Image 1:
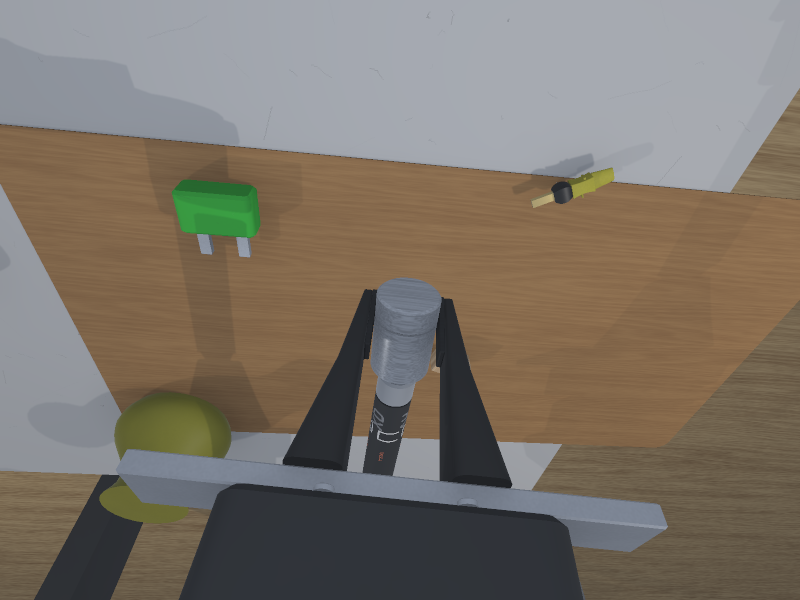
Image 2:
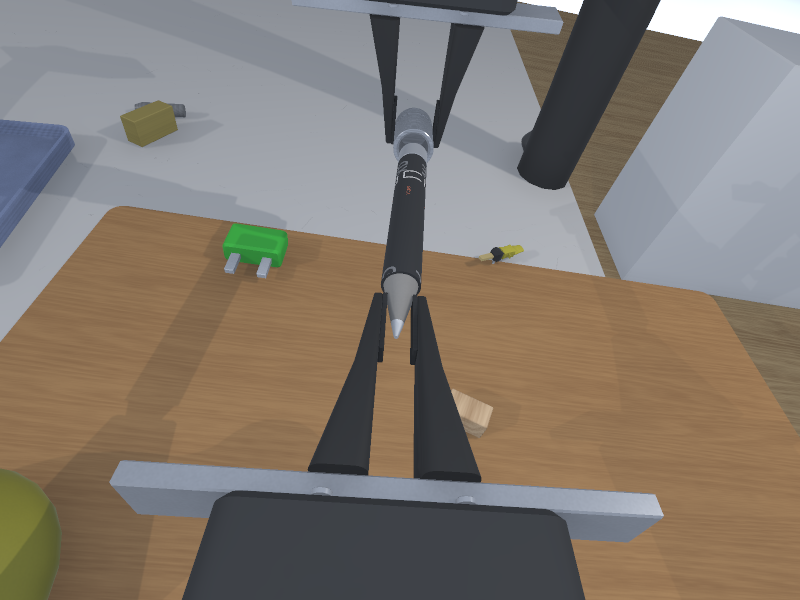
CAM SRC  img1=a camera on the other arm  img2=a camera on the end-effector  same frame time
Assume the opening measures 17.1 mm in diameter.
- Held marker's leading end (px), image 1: [398, 372]
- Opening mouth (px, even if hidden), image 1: [399, 364]
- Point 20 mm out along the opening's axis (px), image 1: [394, 398]
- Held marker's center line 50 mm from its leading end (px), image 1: [383, 442]
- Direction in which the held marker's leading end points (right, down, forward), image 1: [0.14, -0.78, -0.60]
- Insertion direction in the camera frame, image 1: [0.11, -0.82, -0.56]
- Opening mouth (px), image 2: [413, 149]
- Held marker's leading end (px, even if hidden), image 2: [413, 155]
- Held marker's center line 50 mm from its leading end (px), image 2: [408, 204]
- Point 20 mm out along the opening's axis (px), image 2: [413, 165]
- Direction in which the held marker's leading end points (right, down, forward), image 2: [0.07, -0.72, 0.69]
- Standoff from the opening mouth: 5.7 mm
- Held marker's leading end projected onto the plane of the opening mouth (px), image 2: [413, 151]
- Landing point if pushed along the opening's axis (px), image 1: [399, 362]
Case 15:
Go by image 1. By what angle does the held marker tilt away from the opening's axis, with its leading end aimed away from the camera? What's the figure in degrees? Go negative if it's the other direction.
-2.7
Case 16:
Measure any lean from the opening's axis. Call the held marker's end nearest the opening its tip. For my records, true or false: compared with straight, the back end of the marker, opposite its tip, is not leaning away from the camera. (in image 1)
False
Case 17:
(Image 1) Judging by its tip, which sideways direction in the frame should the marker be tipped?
Left
